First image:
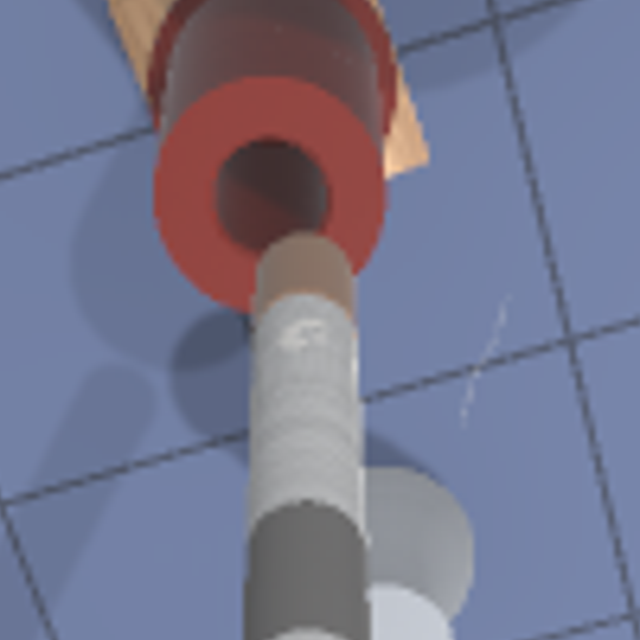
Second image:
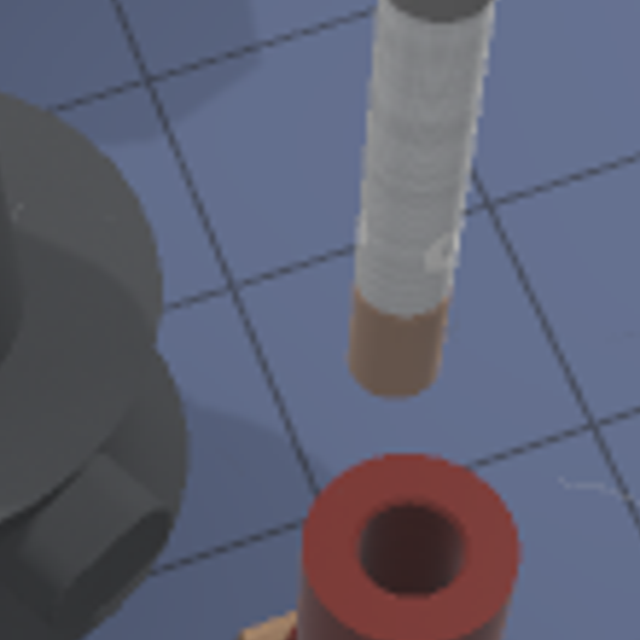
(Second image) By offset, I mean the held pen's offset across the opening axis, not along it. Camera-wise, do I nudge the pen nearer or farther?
nearer
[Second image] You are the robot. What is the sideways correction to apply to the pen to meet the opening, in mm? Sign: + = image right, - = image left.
+4.1 mm
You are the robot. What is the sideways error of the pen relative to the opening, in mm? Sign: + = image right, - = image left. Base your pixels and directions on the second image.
-4.1 mm
